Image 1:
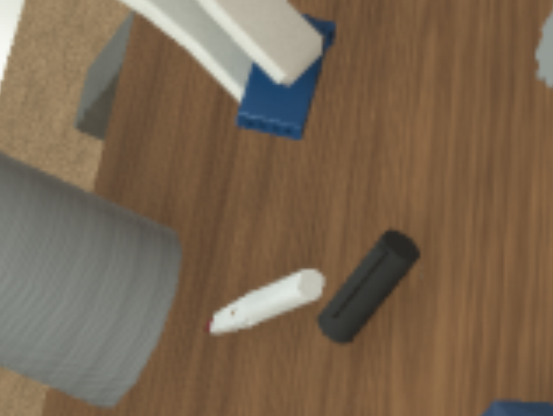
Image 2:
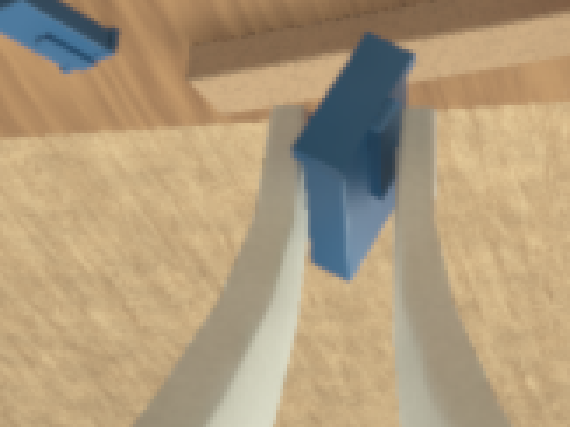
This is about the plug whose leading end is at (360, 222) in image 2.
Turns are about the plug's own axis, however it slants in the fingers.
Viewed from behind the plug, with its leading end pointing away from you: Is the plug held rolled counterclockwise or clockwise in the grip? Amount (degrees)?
Clockwise, 27°
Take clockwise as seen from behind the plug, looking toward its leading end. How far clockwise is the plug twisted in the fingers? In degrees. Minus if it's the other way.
27
